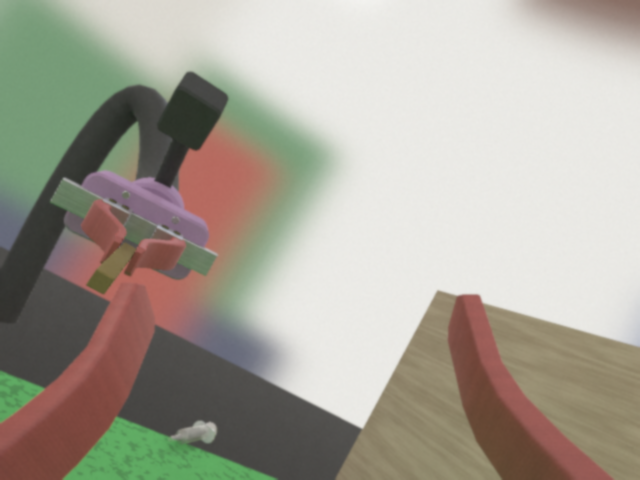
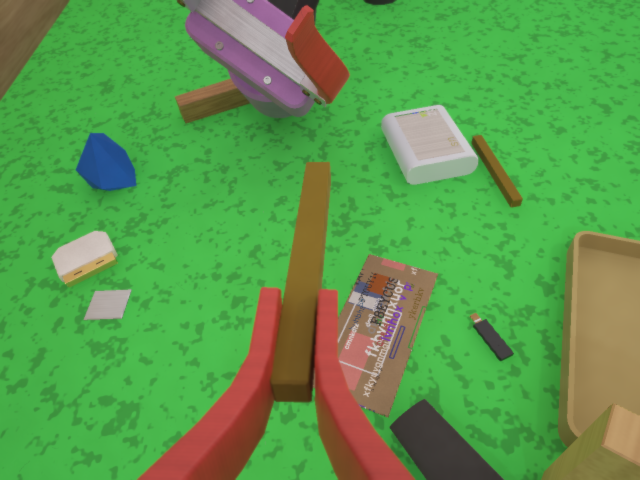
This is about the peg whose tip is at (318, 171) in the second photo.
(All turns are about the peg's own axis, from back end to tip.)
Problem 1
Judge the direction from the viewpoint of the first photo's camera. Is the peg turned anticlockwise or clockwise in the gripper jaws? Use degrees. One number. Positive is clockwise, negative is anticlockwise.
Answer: +5

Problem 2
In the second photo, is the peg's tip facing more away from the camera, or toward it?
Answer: Away

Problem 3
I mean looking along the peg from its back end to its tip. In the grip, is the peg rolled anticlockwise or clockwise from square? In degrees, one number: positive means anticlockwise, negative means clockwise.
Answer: +5
